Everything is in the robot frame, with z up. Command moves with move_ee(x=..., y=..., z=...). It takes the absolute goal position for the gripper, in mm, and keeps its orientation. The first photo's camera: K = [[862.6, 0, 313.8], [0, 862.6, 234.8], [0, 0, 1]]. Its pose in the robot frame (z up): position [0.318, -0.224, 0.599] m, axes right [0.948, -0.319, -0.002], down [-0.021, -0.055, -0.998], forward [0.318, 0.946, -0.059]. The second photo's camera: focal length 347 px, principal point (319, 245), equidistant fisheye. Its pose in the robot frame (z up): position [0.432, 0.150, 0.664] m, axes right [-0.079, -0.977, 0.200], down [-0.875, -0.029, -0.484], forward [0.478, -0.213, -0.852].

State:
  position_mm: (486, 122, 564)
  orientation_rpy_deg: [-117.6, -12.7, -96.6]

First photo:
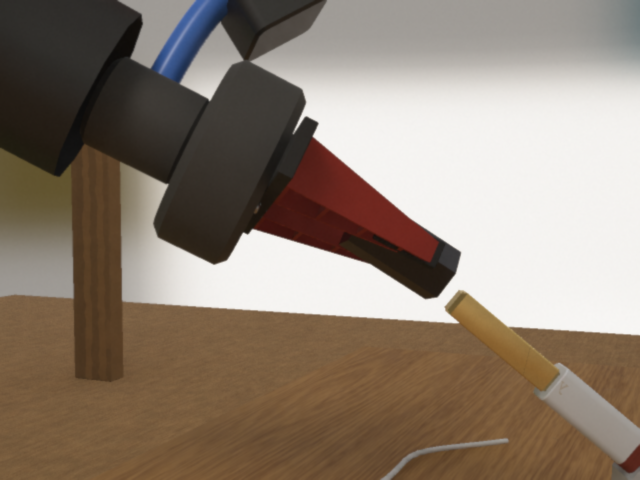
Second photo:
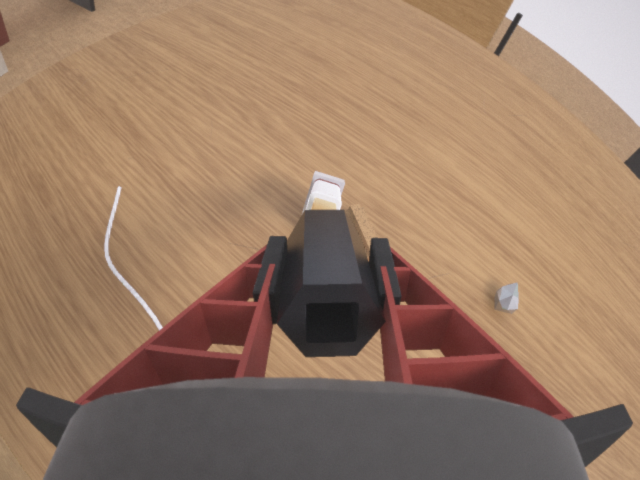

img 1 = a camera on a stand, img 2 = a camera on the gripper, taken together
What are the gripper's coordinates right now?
(486, 122, 564)

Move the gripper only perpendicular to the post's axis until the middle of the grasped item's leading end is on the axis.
move_ee(x=483, y=124, z=560)

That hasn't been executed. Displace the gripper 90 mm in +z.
move_ee(x=486, y=122, z=654)
